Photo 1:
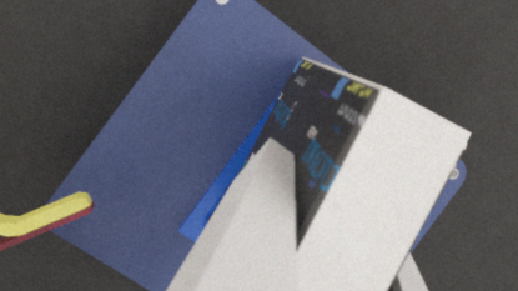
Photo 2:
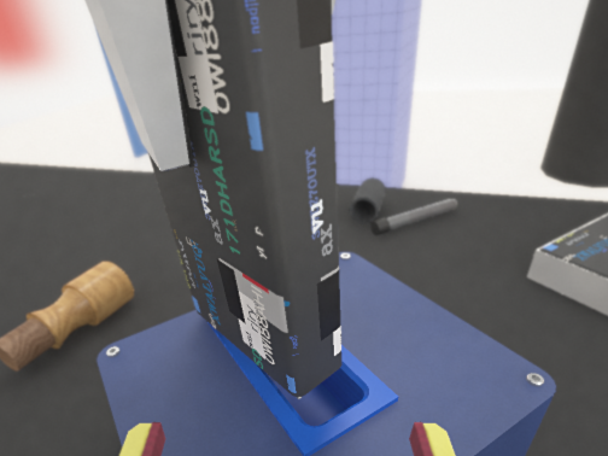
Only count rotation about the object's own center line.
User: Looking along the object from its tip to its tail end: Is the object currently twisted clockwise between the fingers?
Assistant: Yes
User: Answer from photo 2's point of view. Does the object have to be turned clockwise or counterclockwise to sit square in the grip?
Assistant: Clockwise
